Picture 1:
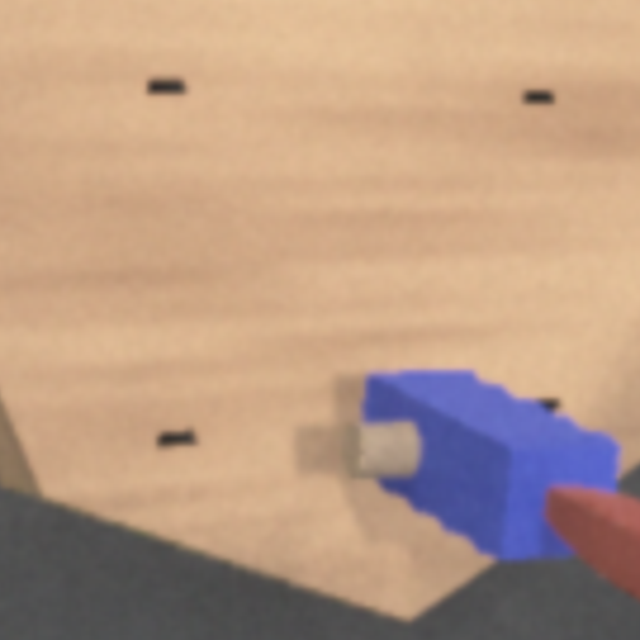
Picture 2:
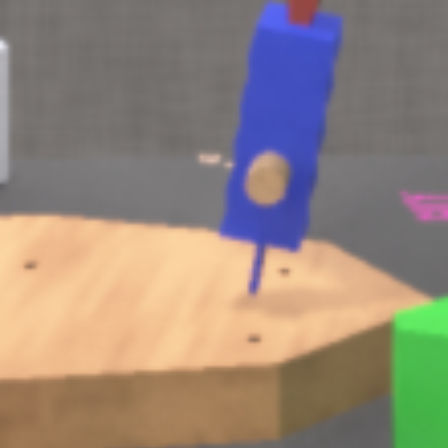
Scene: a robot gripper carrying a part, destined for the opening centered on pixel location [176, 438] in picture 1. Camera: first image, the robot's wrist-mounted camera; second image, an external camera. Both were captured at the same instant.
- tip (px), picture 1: [379, 402]
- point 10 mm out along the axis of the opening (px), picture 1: [233, 446]
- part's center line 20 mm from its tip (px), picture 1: [478, 457]
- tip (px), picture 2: [253, 289]
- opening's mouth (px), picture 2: [254, 339]
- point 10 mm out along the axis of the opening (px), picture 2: [254, 254]
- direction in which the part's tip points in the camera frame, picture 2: [-0.18, 0.89, 0.42]
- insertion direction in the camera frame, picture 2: [-0.01, 0.96, 0.27]
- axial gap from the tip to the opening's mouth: 0.0018 m
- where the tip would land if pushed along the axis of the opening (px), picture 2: [253, 304]
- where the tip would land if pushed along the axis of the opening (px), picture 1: [368, 401]
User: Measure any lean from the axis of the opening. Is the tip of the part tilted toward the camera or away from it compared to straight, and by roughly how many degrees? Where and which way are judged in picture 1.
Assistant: Away from the camera, 7°
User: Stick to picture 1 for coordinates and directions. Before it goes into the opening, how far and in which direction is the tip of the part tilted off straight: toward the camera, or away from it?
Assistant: 7° away from the camera
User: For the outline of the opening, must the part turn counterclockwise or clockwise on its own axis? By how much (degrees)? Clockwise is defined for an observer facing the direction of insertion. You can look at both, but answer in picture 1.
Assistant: Unclear from this view: probably between 6° clockwise and 22° counterclockwise. I'd look again from closer, or from another side.
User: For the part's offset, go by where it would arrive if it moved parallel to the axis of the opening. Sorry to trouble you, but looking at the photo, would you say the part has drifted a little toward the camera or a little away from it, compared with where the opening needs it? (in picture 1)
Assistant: away
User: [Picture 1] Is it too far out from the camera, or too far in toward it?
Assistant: Too far out from the camera, 20.6 mm.
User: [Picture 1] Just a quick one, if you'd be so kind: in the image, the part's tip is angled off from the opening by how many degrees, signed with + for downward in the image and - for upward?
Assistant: -11°
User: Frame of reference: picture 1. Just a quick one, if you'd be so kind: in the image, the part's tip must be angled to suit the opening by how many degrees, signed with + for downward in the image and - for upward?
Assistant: +11°
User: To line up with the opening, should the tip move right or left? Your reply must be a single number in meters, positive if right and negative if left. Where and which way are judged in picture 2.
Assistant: 0.0001
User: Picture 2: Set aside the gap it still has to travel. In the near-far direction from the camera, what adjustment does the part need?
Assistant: Move it nearer the camera.
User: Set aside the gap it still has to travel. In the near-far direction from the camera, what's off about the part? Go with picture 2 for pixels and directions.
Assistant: It's too far from the camera.
